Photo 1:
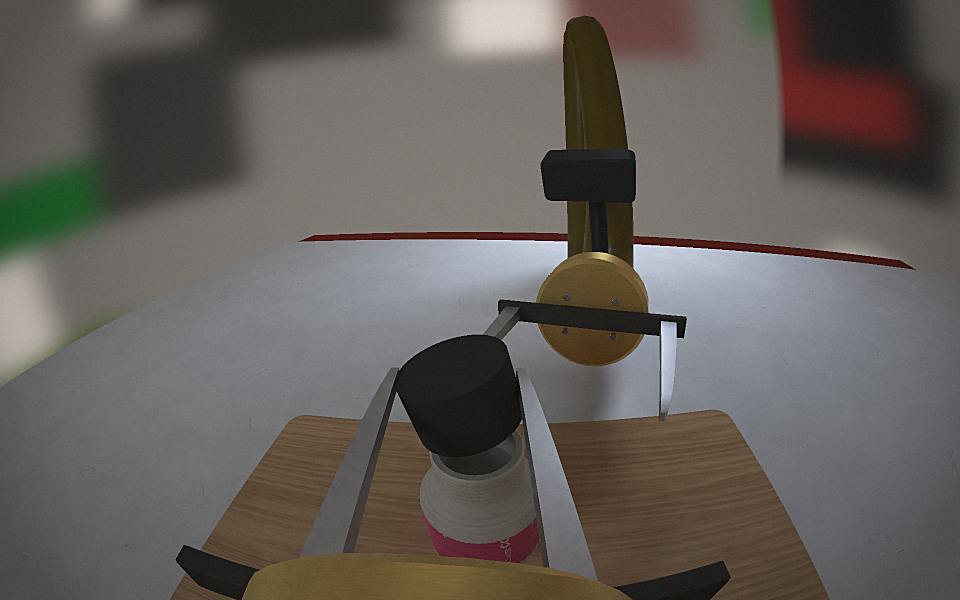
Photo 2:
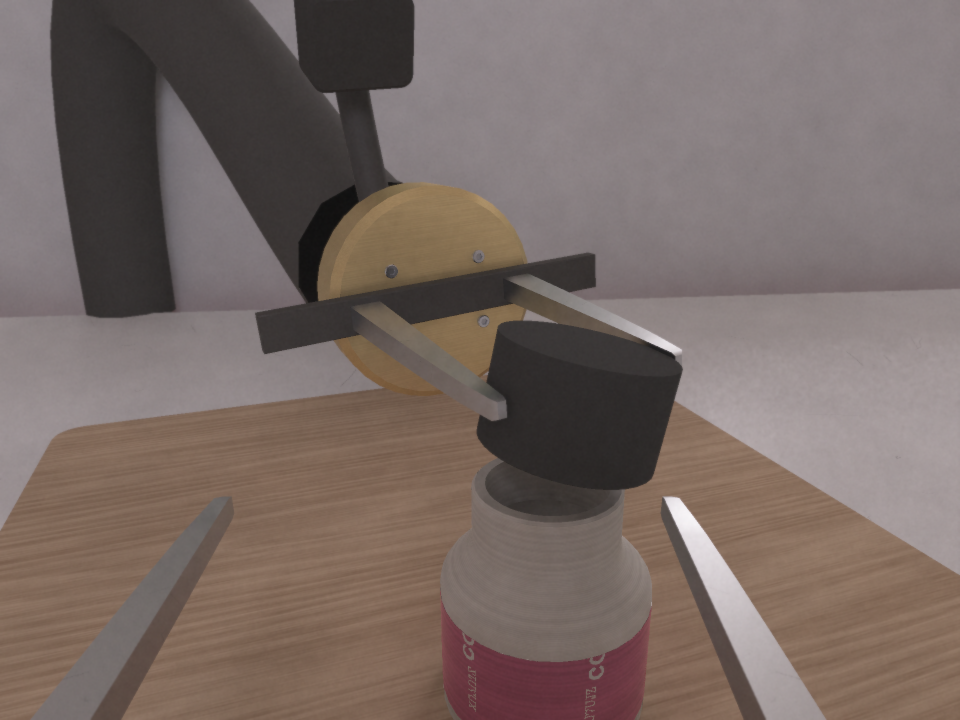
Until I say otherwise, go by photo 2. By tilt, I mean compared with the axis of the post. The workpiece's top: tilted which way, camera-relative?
Away from the camera.
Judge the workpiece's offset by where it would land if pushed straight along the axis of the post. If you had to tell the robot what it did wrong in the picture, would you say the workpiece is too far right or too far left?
I'd say it's too far right.
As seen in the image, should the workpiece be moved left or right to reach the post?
Left
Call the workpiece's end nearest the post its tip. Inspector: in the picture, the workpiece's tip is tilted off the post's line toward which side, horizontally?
Left
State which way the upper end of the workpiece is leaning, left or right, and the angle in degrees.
Right, 11 degrees
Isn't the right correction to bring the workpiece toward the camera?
No
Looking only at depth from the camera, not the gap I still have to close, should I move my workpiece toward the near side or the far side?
Toward the far side.
